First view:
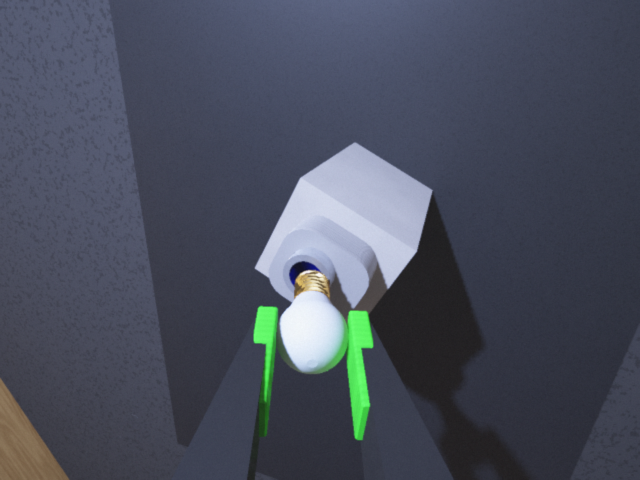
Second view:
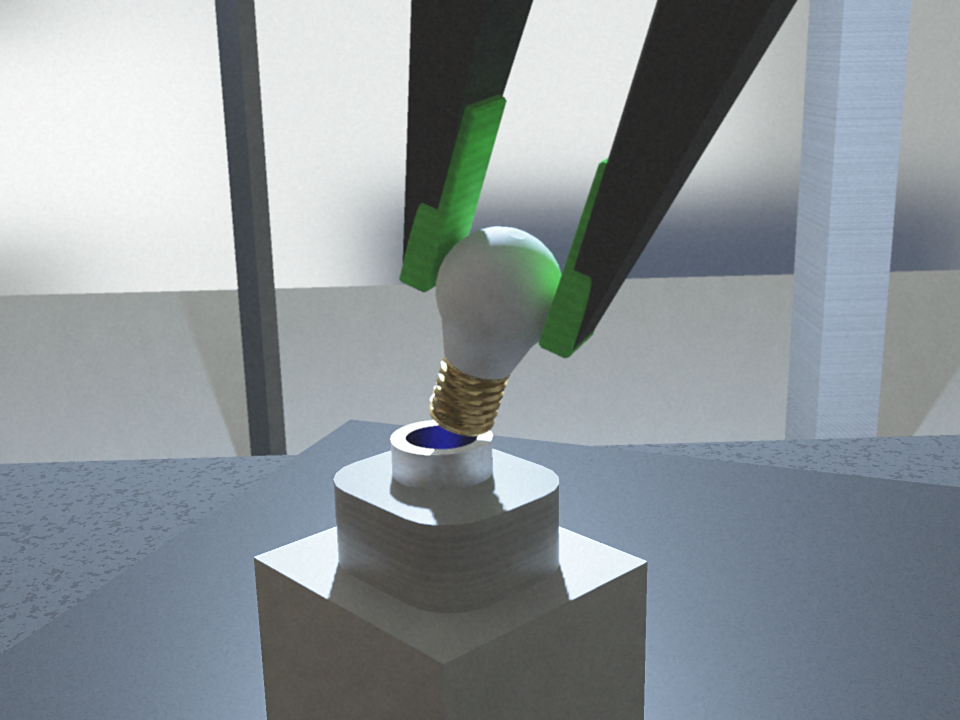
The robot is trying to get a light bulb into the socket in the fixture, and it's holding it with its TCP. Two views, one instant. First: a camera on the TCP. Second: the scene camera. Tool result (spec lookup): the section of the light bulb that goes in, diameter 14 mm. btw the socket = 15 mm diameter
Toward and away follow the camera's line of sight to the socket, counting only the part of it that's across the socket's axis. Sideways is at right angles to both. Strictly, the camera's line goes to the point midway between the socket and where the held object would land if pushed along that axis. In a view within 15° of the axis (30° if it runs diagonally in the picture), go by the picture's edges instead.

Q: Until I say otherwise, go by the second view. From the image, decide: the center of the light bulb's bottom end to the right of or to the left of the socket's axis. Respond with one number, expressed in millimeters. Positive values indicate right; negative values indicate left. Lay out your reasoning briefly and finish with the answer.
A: Leading end at [460, 418], socket at [441, 436]
Gap along the axis ≈ 4.3 mm
Pushed straight in, it lands at [461, 438]
Its miss has a component of 19.4 px right
Scale that way ≈ 4.91 px/mm
Offset = 19.4 / 4.91 = 4.0 mm
Final answer: 4.0

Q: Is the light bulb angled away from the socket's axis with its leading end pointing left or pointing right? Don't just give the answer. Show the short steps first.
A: Leading end at [460, 418]
30 mm back along its center line: [500, 288]
If it were straight, that would be at [456, 272]
The difference has a component of 42.3 px right
At about 5.19 px/mm, that's 42.3 / 5.19 = 8.2 mm
Its back end leans asin(8.2 / 30) = 16° that way, so its leading end points left
Final answer: left

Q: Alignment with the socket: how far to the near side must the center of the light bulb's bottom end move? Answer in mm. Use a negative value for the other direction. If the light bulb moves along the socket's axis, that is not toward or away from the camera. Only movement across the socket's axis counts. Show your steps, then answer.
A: The second view: leading end at [460, 418], socket at [441, 436]
The first view: leading end at [311, 283], socket at [305, 277]
Let g be the gap along the axis, d the offset away from the second view's camera, and s the offset to the right in the second view
s ≈ 3.9 mm
In the second view it looks 3.6 mm out along the axis: 0.94 g + 0.34 d = 3.6
In the first view it looks 3.3 mm across the axis (right is positive): -0.81 d + 0.59 s = 3.3
Solving: g = 4.3 mm, d = -1.2 mm
Final answer: -1.2

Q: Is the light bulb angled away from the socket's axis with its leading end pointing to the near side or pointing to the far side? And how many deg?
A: 14° to the far side

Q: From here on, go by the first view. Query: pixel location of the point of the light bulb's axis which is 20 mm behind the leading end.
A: [312, 317]

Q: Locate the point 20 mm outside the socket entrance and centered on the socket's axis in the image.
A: [287, 302]

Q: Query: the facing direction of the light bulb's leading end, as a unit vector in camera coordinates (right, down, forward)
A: [-0.02, -0.50, 0.87]

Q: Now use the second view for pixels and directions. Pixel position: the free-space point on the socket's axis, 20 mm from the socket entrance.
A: [438, 342]

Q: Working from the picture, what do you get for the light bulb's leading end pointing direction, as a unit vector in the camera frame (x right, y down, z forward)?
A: [-0.26, 0.84, 0.47]

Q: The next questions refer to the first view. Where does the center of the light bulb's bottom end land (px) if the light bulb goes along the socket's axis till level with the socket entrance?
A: [315, 278]

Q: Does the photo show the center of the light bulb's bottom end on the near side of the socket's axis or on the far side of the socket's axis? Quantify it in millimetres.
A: 2.4 mm to the near side
